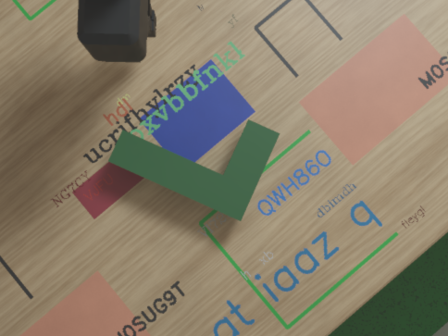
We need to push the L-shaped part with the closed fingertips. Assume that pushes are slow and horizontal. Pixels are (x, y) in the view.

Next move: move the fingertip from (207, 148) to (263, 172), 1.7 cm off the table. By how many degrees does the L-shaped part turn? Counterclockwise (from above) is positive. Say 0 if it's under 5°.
-17
